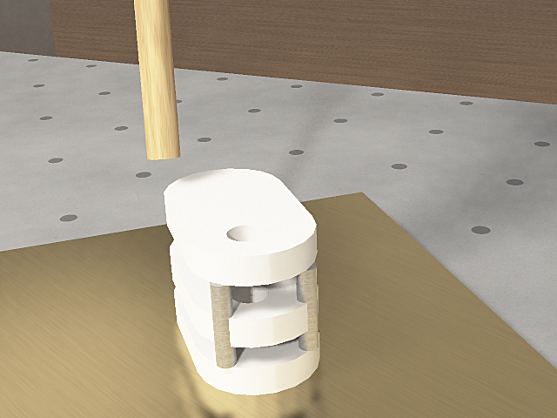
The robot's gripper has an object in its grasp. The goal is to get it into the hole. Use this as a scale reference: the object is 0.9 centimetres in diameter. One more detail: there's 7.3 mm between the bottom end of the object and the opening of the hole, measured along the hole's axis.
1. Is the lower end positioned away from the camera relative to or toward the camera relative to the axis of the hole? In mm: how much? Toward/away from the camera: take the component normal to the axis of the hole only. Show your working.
Lower end at (164,157), hole at (246,233)
Gap along the axis ≈ 7.3 mm
Pushed straight in, it lands at (166,182)
Its miss has a component of 56.6 px away from the camera
Scale that way ≈ 1.53 px/mm
Offset = 56.6 / 1.53 = 37.0 mm
So: 37.0 mm away
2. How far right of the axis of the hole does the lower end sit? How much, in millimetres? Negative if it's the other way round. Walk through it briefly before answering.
Lower end at (164,157), hole at (246,233)
Gap along the axis ≈ 7.3 mm
Pushed straight in, it lands at (166,182)
Its miss has a component of 74.7 px left
Scale that way ≈ 3.93 px/mm
Offset = 74.7 / 3.93 = 19.0 mm
So: -19.0
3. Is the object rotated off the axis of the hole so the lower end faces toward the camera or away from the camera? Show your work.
If it were straight, the object would be seen about 70° from end-on
It's seen about 85° from end-on
Its top leans 85 - 70 = 15° away from the camera, so its lower end points toward the camera
So: toward
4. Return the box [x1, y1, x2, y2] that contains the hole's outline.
[226, 224, 265, 241]
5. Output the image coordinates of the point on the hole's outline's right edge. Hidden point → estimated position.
(265,231)
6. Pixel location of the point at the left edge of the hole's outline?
(226,234)
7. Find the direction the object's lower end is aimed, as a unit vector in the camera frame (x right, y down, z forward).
[0.06, 0.99, 0.15]
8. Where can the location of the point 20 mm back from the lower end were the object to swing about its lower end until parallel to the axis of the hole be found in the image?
(156,85)
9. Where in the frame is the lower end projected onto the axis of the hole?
(244,204)
